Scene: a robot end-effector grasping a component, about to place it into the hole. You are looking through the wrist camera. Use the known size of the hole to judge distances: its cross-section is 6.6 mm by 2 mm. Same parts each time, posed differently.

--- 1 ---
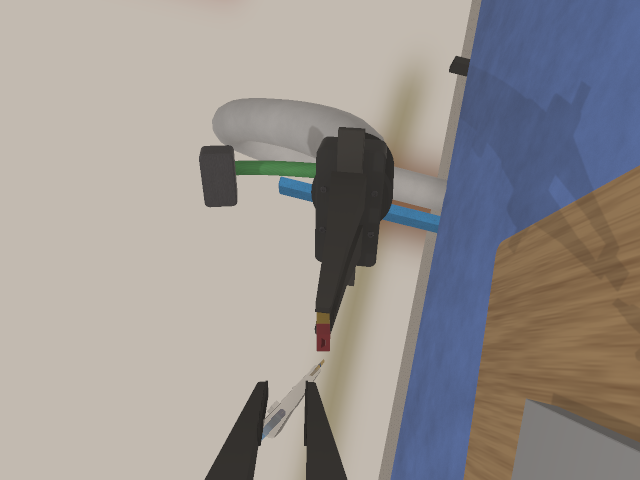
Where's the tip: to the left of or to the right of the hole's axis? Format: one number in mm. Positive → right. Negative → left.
-1
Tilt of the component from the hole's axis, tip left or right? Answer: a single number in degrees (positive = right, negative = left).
25
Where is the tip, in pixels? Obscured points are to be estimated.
(321, 362)
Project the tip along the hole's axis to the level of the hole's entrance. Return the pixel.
(321, 357)
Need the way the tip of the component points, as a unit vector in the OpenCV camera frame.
[0.41, -0.28, 0.87]

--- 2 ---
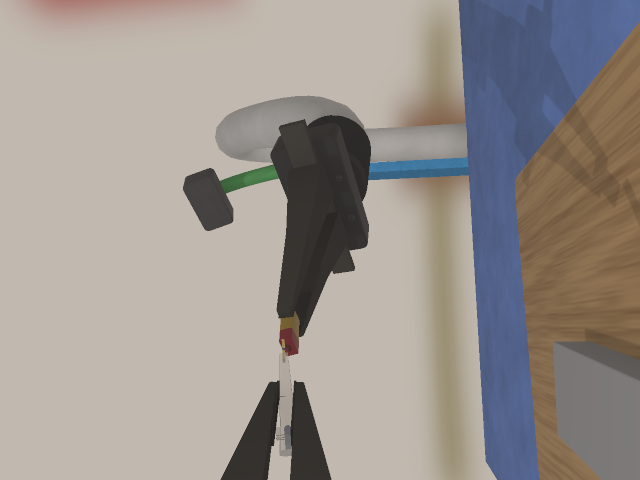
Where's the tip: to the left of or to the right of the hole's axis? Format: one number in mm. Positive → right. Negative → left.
-3
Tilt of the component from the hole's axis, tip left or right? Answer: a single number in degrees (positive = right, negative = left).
-6
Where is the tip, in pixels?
(283, 341)
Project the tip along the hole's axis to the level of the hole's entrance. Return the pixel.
(283, 335)
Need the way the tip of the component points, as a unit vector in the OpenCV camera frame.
[-0.10, -0.79, 0.60]

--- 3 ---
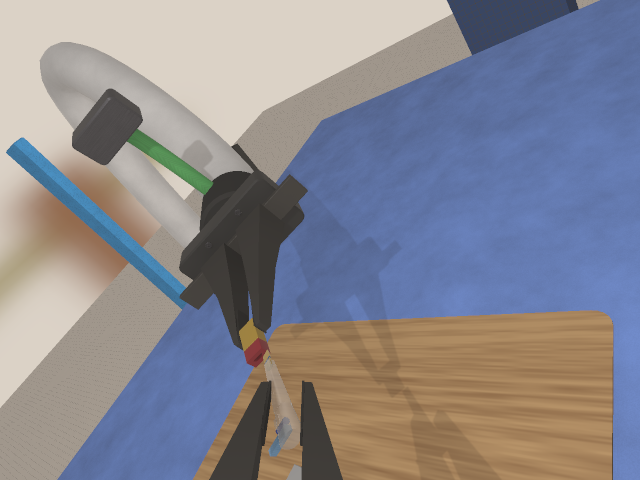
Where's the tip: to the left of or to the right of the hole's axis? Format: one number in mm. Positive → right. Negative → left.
4
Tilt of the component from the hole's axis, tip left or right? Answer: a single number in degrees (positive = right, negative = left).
0
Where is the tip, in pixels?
(266, 353)
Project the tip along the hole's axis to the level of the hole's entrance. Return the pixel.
(265, 350)
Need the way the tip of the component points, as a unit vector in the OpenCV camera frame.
[-0.31, -0.48, 0.82]

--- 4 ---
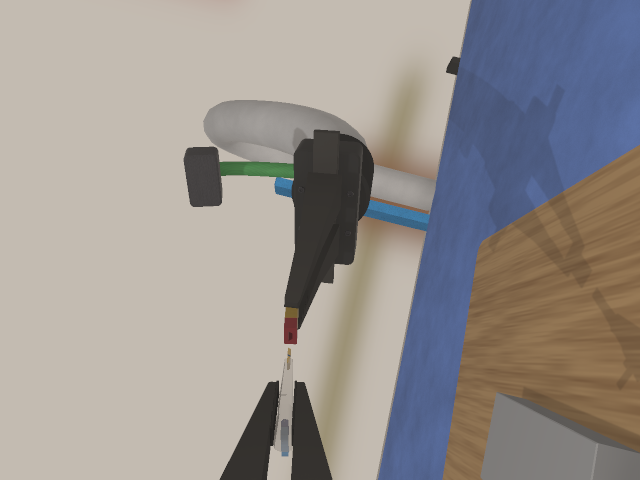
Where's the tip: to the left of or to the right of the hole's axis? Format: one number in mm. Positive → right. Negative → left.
0
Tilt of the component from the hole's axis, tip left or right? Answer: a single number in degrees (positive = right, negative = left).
0
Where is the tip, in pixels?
(289, 351)
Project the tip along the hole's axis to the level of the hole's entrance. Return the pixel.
(290, 336)
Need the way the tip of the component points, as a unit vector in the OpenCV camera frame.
[-0.01, -0.52, 0.85]

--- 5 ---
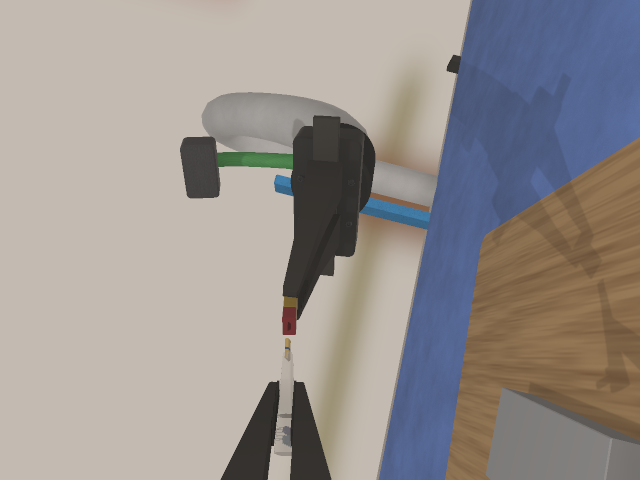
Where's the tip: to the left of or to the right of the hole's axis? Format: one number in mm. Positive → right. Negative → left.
0
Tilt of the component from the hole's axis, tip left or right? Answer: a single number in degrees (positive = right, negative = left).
-2
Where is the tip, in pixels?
(288, 339)
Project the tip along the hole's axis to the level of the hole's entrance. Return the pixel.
(289, 328)
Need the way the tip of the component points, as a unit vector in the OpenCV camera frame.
[-0.01, -0.84, 0.54]

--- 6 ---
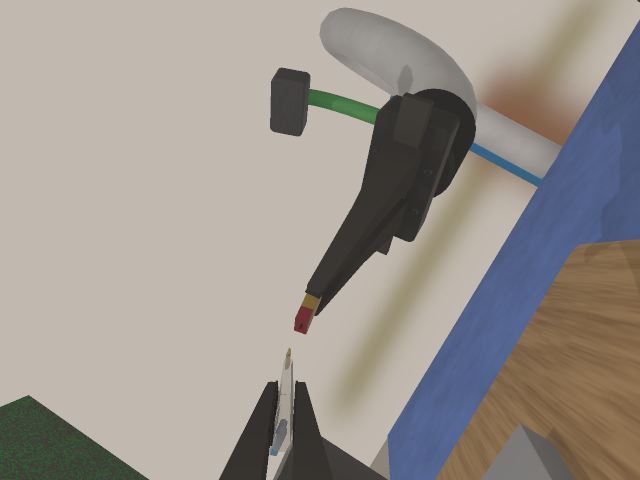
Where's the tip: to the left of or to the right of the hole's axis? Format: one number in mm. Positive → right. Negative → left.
0
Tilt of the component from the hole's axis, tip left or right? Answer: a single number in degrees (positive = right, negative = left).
-15
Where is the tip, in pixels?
(288, 351)
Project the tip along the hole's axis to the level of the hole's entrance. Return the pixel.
(295, 336)
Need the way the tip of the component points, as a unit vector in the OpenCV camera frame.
[-0.01, -0.52, 0.85]

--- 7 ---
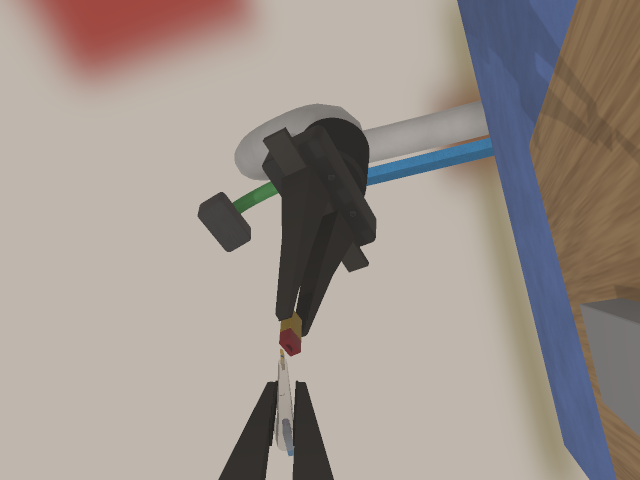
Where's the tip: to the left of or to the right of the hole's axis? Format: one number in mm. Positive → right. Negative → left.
-4
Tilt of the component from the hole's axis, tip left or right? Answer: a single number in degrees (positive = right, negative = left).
-5
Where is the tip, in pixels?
(282, 352)
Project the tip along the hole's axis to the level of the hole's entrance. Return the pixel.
(282, 343)
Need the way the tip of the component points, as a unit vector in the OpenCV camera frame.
[-0.11, -0.50, 0.86]
